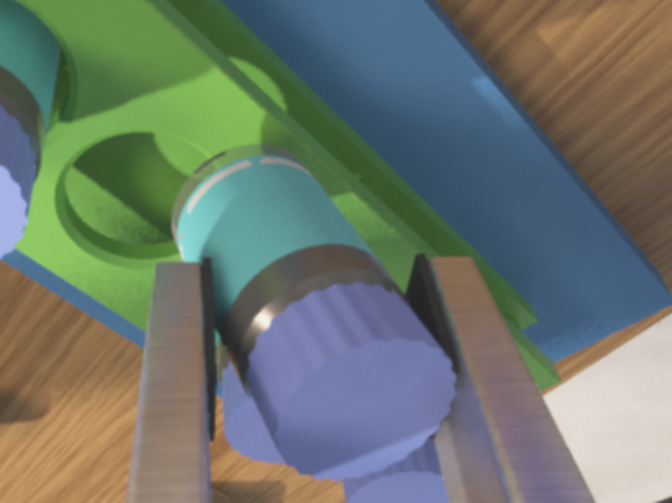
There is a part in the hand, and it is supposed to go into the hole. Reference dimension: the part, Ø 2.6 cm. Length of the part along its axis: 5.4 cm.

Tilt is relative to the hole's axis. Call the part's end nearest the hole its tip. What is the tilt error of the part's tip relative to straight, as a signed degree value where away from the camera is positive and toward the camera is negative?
+8.6°
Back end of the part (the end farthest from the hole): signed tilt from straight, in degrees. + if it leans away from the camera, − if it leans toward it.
-8.6°
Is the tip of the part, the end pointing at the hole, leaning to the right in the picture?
No
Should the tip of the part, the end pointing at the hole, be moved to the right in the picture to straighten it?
Yes
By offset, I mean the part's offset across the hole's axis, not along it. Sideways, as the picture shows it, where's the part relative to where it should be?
Too far right
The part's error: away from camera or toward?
Toward the camera.
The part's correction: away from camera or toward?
Away from the camera.
